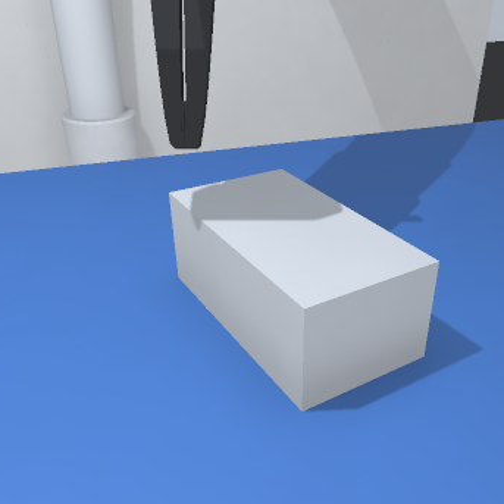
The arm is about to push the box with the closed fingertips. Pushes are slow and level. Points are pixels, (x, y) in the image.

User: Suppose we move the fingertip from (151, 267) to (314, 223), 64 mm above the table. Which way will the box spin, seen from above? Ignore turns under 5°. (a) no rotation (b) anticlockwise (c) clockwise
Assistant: a
